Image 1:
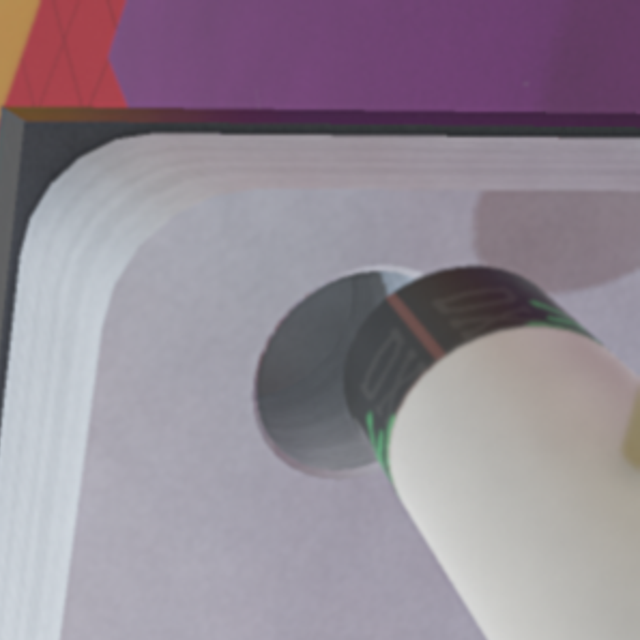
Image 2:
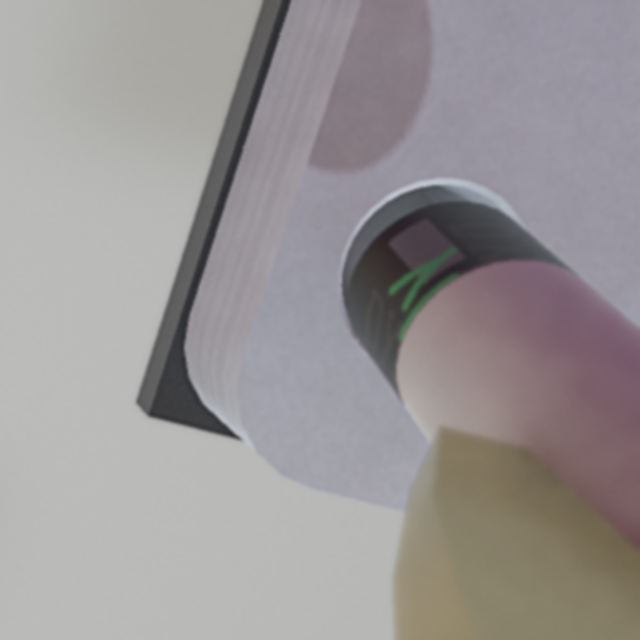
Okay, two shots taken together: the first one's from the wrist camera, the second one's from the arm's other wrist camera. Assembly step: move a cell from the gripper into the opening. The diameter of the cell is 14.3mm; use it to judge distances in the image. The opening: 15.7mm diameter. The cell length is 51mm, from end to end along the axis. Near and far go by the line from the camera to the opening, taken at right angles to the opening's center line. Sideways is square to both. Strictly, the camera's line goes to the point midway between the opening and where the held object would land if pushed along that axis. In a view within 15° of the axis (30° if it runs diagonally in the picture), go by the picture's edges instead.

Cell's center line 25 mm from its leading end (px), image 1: (592, 534)
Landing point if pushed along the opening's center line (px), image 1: (369, 316)

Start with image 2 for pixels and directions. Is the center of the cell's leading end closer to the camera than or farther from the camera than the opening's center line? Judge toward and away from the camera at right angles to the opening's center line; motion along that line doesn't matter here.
Closer

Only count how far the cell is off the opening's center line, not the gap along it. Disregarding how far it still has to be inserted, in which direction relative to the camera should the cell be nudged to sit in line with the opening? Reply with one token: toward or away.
away
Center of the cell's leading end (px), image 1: (453, 367)
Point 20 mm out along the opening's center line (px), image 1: (516, 481)
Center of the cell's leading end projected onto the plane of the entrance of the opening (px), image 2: (384, 267)
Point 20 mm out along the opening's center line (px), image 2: (549, 317)
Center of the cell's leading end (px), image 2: (438, 287)
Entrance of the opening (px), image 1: (361, 375)
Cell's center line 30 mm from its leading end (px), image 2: (618, 484)
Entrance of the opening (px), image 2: (434, 277)

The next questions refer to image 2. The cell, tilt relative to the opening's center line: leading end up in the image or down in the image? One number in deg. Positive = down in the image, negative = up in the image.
-14
